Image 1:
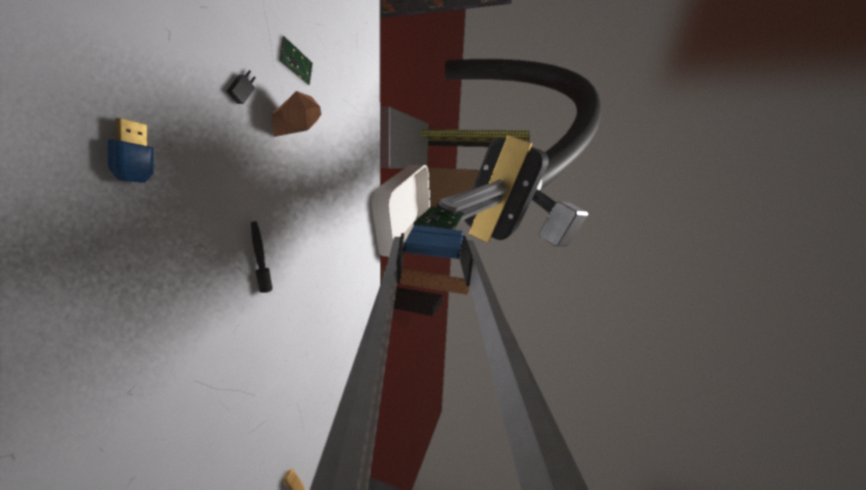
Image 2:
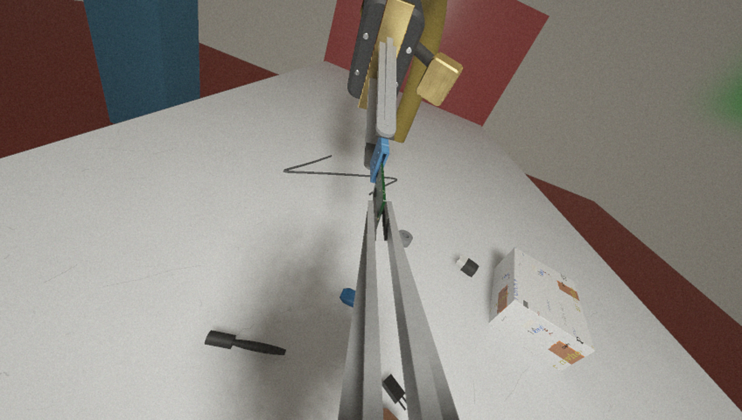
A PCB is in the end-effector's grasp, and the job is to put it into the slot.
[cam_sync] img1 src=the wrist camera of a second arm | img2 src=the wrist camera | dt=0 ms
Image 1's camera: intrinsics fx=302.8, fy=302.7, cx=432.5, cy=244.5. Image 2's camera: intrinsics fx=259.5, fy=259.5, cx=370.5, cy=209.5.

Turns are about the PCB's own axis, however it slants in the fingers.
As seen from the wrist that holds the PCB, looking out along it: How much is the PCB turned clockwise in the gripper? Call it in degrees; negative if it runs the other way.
10.6
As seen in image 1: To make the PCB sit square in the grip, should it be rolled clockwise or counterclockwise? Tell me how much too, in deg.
clockwise, 10.6°
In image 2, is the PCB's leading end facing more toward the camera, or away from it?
away
